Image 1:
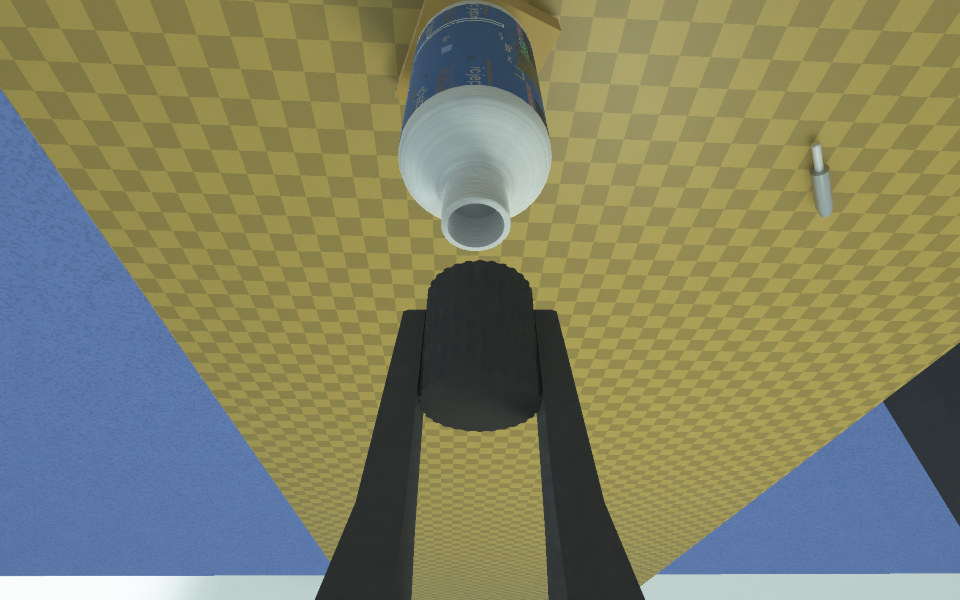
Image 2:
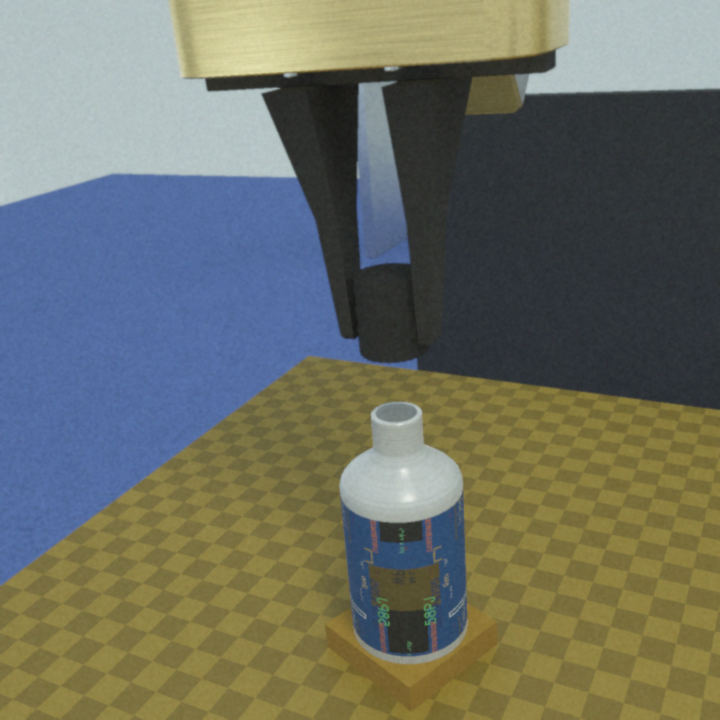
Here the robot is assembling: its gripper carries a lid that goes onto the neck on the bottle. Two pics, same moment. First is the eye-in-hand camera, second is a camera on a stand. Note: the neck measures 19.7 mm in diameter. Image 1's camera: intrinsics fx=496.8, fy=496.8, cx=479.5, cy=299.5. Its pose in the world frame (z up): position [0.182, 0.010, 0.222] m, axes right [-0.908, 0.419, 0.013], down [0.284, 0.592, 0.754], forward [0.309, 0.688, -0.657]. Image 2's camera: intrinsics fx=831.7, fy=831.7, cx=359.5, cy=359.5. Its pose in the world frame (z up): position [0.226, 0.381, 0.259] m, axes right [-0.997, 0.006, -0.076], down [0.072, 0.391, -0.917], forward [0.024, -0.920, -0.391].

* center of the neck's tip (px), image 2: (396, 412)
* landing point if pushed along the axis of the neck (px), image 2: (398, 412)
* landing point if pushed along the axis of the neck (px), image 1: (478, 226)
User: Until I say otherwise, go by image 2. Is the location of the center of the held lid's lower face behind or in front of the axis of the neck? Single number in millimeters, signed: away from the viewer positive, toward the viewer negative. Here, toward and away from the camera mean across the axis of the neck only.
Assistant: 0
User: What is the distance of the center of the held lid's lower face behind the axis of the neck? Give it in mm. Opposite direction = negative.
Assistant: 0
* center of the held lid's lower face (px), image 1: (480, 296)
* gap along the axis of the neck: 26 mm
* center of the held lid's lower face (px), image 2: (394, 349)
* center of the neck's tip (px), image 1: (475, 226)
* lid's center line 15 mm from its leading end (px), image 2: (391, 311)
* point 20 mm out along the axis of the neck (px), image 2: (393, 365)
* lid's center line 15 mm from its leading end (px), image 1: (480, 346)
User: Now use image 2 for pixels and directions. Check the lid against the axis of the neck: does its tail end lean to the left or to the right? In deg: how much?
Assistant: 0.9° left
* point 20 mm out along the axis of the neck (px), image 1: (476, 277)
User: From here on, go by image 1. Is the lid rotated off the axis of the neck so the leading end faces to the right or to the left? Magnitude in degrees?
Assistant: 0.7° right
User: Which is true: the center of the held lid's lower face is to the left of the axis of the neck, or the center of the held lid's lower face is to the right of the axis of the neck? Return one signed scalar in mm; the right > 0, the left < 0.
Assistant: 1
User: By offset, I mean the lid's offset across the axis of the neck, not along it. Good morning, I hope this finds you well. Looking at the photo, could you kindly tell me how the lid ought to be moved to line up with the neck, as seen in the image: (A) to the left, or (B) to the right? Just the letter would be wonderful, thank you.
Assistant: A
